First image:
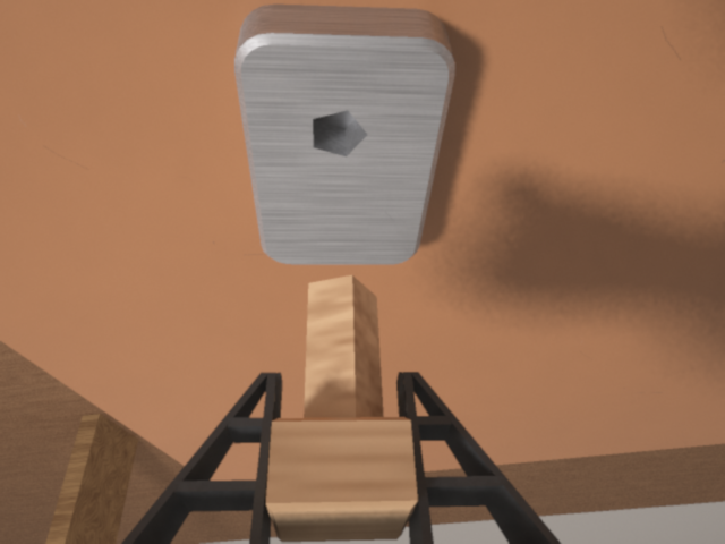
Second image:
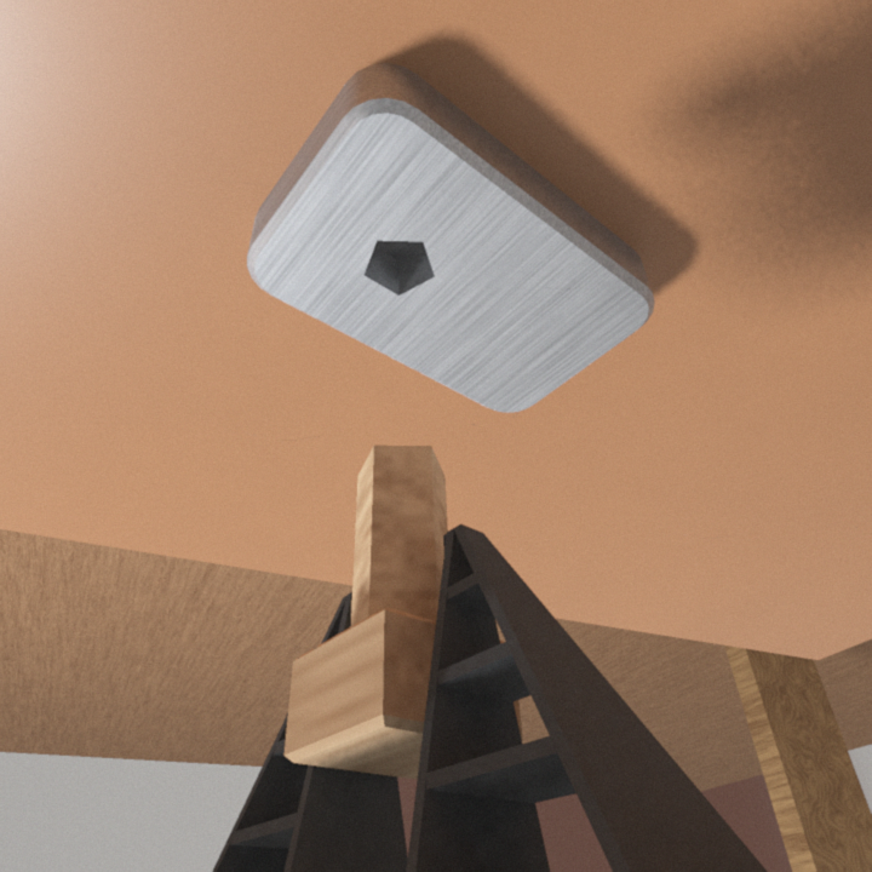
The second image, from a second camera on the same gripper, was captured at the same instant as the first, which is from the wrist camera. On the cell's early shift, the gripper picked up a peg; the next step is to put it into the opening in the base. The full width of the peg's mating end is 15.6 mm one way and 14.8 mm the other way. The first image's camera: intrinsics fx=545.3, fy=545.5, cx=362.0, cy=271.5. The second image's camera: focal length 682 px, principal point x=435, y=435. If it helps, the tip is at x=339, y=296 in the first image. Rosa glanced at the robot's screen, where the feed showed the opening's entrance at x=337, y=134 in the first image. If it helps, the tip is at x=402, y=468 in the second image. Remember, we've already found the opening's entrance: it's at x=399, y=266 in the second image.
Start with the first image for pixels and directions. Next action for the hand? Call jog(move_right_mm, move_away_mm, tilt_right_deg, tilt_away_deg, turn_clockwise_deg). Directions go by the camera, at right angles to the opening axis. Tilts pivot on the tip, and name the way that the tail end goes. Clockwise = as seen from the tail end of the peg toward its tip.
jog(-0.2, 0.0, 0, 0, 0)
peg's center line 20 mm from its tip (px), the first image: x=340, y=379
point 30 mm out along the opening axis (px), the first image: x=338, y=212
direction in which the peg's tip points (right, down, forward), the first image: [-0.03, -0.79, 0.61]
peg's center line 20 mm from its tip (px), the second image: x=402, y=572
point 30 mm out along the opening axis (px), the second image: x=400, y=364
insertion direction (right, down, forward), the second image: [-0.04, -0.79, 0.61]
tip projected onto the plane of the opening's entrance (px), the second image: x=400, y=266
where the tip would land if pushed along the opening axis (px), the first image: x=338, y=134
